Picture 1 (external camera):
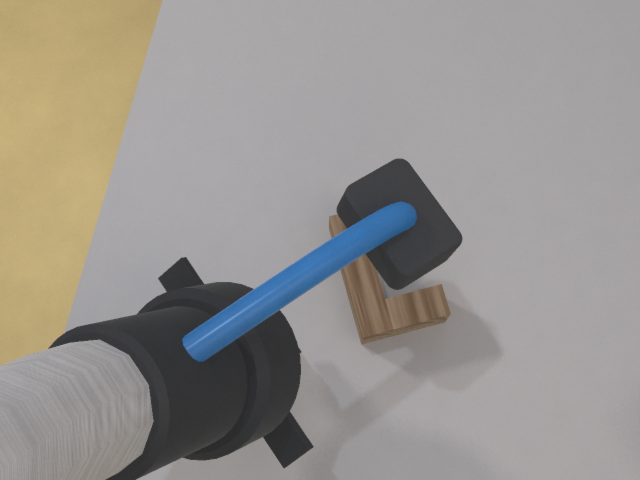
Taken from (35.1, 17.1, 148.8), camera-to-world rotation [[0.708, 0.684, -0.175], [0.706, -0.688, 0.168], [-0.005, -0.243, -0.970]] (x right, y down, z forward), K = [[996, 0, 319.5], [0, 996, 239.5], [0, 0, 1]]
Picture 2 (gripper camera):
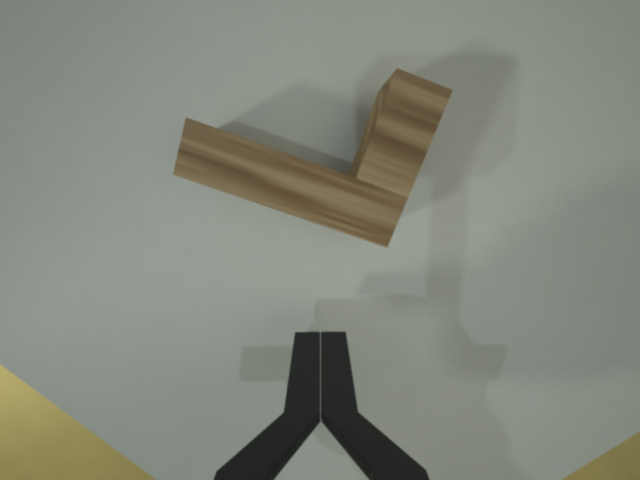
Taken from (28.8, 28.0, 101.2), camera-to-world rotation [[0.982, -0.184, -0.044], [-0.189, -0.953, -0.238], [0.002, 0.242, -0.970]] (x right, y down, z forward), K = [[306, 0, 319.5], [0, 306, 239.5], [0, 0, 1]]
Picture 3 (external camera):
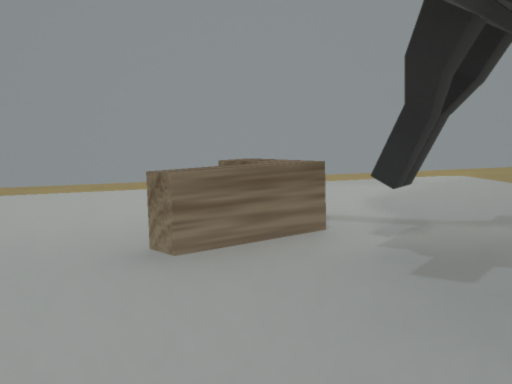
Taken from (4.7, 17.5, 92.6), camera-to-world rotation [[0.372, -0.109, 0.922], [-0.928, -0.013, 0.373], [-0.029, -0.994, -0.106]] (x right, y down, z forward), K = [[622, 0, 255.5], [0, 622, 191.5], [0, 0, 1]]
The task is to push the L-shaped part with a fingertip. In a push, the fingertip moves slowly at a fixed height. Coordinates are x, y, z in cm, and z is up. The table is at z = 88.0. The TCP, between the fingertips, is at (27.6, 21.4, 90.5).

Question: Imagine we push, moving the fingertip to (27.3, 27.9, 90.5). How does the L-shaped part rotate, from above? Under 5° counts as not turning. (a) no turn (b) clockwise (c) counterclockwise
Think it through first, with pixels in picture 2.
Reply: The push goes from (320, 338) to (278, 176).
In picture 2, it goes mostly up.
The center of mass is at (324, 169).
The push's line passes left of the center of mass.
Pushing up, left of the center of mass, turns it clockwise.
Answer: b

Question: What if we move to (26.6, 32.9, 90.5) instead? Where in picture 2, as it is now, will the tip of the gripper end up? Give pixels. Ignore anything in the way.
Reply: (218, 17)

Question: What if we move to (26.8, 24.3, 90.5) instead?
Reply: (286, 273)
